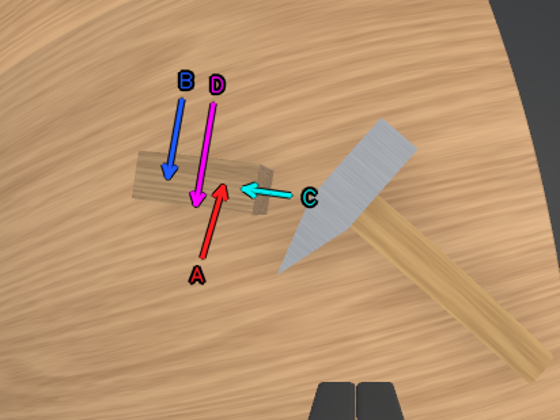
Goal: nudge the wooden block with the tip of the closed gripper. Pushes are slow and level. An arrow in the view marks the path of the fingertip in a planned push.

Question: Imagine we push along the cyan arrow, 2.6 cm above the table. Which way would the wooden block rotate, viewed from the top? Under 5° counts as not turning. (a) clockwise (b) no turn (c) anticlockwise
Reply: b
